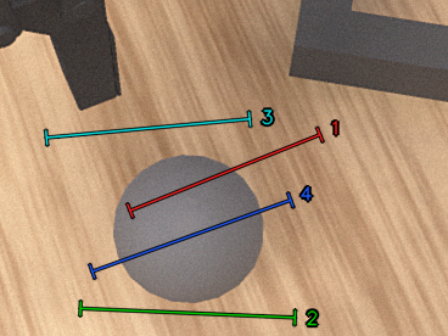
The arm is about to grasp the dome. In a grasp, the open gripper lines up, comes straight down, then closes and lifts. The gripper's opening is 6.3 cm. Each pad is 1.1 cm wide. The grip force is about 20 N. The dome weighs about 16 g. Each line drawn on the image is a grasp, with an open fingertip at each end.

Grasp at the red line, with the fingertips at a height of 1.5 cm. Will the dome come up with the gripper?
No
